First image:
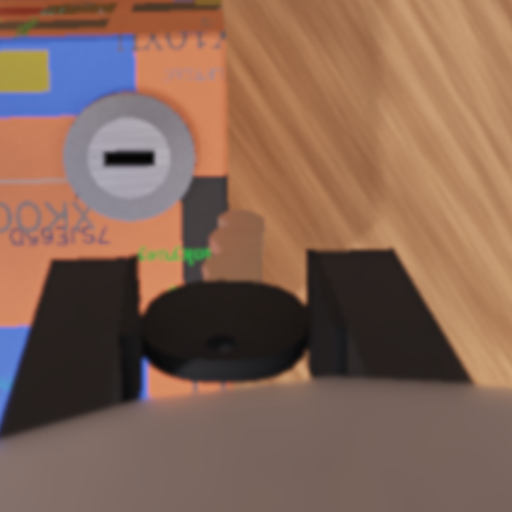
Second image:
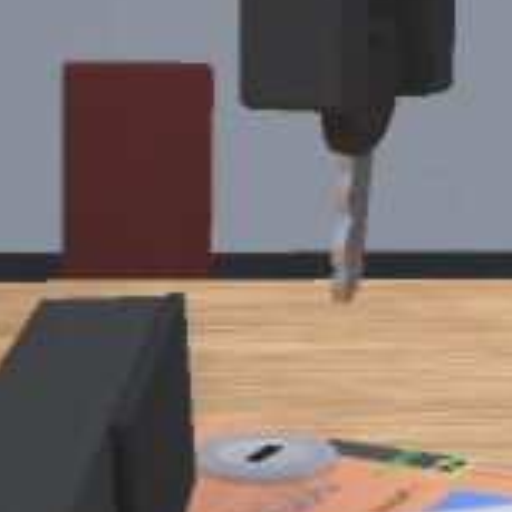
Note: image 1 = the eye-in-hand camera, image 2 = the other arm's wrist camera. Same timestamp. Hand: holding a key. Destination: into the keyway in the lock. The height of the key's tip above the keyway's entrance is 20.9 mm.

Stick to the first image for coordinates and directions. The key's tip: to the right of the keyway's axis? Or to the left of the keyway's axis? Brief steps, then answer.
Leading end at [239, 216], keyway at [129, 158]
Gap along the axis ≈ 20.9 mm
Pushed straight in, it lands at [235, 179]
Its miss has a component of 107.9 px to the right
Scale that way ≈ 5.8 px/mm
Offset = 107.9 / 5.8 = 18.6 mm
So: right
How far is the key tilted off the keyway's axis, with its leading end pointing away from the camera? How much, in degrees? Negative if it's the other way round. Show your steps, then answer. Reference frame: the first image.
Leading end at [239, 216]
30 mm back along its center line: [227, 307]
If it were straight, that would be at [245, 285]
The difference has a component of 24.6 px further from the camera
At about 7.08 px/mm, that's 24.6 / 7.08 = 3.5 mm
Its tail end leans asin(3.5 / 30) = 7° that way, so its leading end points nearer to the camera
So: -7
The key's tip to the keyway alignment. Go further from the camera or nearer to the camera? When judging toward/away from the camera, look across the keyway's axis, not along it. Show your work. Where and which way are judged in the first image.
The first image: leading end at [239, 216], keyway at [129, 158]
The second image: leading end at [342, 301], keyway at [263, 453]
Let g be the gap along the axis, d the offset away from the first image's camera, and s the offset to the right in the first image
s ≈ 18.6 mm
In the first image it looks 5.0 mm out along the axis: 0.26 g + 0.95 d - 0.16 s = 5.0
In the second image it looks 24.3 mm out along the axis: 0.95 g - 0.16 d + 0.25 s = 24.3
Solving: g = 21.1 mm, d = 2.6 mm
So: nearer
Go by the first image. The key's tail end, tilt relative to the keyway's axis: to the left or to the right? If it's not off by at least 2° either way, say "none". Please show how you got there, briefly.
Leading end at [239, 216]
30 mm back along its center line: [227, 307]
If it were straight, that would be at [245, 285]
The difference has a component of 16.7 px to the left
At about 7.51 px/mm, that's 16.7 / 7.51 = 2.2 mm
Its tail end leans asin(2.2 / 30) = 4° that way, so its leading end points to the right
So: left
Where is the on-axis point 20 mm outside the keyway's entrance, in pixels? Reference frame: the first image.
[121, 191]
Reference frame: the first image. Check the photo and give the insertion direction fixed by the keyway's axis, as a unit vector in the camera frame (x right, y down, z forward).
[0.01, -0.26, 0.97]
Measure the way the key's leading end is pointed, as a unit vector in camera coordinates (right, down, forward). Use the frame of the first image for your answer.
[0.09, -0.36, 0.93]
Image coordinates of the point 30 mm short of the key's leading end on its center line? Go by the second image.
[359, 121]
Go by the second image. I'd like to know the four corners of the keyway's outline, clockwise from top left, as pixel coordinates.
[241, 460], [268, 444], [285, 447], [259, 462]
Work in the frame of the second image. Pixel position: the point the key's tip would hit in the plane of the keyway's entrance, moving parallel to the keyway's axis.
[339, 426]
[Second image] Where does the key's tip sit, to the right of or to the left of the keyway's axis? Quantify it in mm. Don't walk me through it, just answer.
right, 11.8 mm
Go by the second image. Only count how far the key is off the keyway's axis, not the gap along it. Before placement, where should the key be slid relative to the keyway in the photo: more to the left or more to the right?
It should be slid more to the left.
